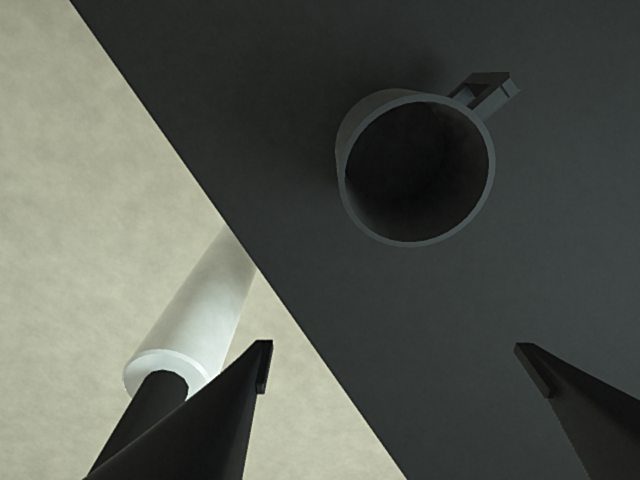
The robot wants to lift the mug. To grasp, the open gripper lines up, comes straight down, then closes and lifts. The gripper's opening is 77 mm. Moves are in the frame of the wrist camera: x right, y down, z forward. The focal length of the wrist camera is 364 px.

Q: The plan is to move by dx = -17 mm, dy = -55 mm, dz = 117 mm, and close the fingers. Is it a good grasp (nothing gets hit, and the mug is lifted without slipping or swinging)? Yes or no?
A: Yes
